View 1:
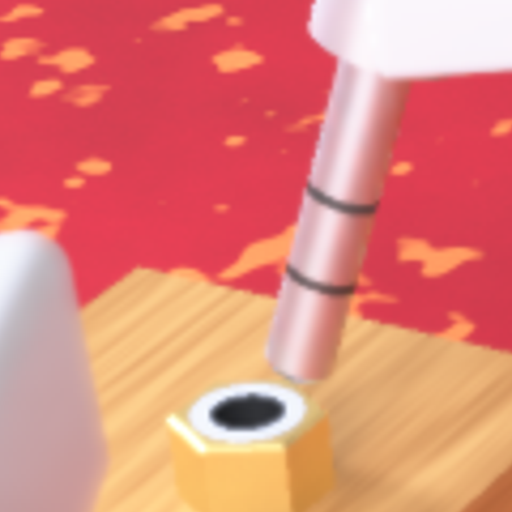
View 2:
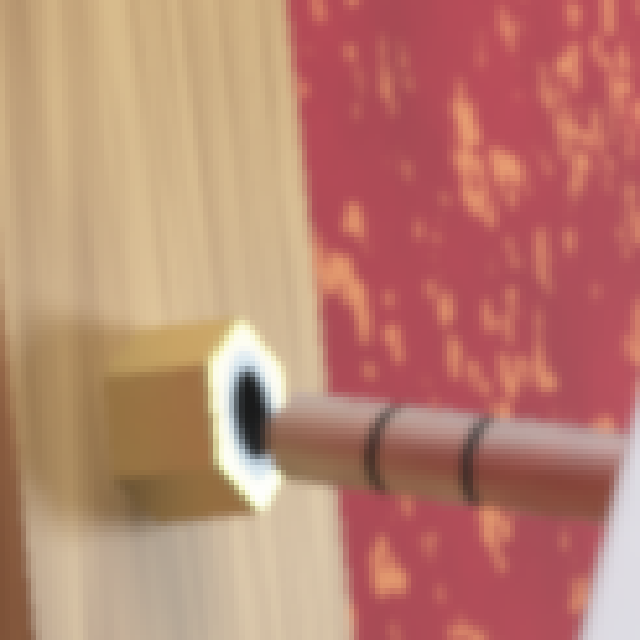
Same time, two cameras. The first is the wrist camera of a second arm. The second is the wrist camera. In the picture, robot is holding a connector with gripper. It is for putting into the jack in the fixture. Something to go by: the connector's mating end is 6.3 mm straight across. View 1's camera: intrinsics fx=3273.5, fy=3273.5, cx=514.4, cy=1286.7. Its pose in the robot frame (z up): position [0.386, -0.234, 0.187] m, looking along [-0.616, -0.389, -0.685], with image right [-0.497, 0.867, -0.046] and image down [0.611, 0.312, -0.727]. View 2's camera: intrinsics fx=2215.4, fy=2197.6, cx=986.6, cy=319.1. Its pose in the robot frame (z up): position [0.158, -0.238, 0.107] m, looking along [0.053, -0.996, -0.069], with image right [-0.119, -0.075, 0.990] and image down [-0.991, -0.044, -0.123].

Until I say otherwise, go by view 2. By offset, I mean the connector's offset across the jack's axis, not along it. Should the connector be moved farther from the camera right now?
Yes
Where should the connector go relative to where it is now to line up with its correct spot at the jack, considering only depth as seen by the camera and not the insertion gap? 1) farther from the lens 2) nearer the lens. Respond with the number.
1
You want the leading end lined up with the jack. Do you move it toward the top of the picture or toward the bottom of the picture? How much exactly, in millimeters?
2 mm up
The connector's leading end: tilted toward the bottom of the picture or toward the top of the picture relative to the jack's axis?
up
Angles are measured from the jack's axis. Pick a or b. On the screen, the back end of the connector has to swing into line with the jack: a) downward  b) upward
b
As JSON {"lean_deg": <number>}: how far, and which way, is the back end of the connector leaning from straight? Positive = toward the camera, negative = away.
{"lean_deg": 15}
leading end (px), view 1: (296, 372)
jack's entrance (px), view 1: (247, 412)
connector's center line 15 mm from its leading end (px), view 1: (337, 215)
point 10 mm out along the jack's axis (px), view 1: (236, 310)
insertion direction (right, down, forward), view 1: [0.05, 0.73, 0.68]
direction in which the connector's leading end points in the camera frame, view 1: [-0.28, 0.74, 0.60]
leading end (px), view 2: (284, 435)
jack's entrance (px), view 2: (251, 414)
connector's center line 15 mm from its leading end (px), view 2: (466, 459)
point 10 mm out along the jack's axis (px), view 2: (384, 398)
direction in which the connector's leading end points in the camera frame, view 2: [-0.94, -0.09, 0.32]
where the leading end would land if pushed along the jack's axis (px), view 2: (229, 442)
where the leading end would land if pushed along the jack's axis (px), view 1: (300, 412)
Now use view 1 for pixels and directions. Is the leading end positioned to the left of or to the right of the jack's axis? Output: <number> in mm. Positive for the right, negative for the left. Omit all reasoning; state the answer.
+5
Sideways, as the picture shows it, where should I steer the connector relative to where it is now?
Further left
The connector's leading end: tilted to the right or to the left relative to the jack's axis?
left
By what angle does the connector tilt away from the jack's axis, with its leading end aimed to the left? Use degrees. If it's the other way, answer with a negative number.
+19
